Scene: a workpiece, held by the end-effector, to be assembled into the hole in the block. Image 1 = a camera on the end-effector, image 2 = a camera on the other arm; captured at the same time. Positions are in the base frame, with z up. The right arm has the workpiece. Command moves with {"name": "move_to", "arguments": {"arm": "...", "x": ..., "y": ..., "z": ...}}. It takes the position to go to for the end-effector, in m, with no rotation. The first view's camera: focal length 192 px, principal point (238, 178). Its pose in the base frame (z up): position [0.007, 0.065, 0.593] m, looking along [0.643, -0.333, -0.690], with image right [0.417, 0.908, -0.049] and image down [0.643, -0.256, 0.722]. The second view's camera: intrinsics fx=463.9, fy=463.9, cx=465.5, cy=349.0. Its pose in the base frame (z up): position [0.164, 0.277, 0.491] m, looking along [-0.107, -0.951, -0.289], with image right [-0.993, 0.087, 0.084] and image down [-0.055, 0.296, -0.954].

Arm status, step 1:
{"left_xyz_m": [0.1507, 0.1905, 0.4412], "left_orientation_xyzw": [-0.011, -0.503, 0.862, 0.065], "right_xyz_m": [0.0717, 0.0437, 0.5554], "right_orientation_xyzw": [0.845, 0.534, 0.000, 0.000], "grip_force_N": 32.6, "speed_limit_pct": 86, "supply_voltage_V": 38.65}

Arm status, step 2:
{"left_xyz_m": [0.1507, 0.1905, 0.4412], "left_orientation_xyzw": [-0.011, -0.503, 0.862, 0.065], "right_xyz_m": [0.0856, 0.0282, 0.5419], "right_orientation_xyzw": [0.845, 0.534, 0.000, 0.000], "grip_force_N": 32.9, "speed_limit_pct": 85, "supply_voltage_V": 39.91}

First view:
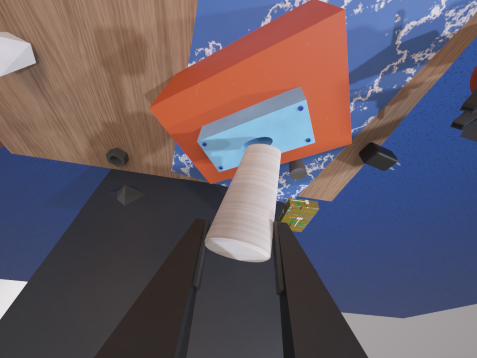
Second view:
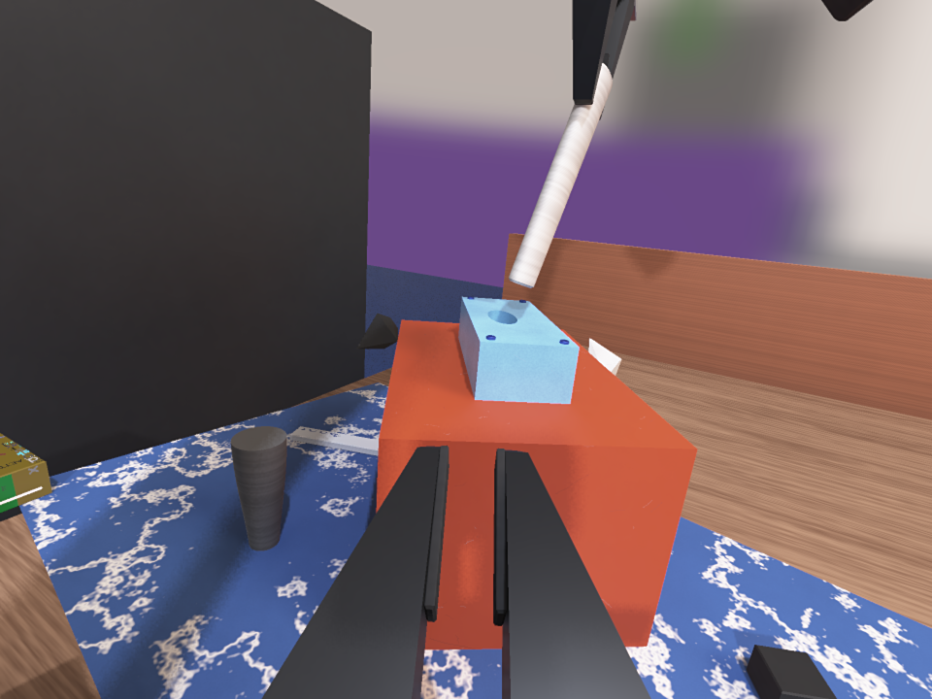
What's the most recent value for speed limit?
85%
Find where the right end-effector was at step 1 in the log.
[0.0717, 0.0437, 0.5554]
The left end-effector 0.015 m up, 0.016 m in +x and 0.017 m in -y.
{"name": "move_to", "arguments": {"arm": "left", "x": 0.1667, "y": 0.1735, "z": 0.4562}}
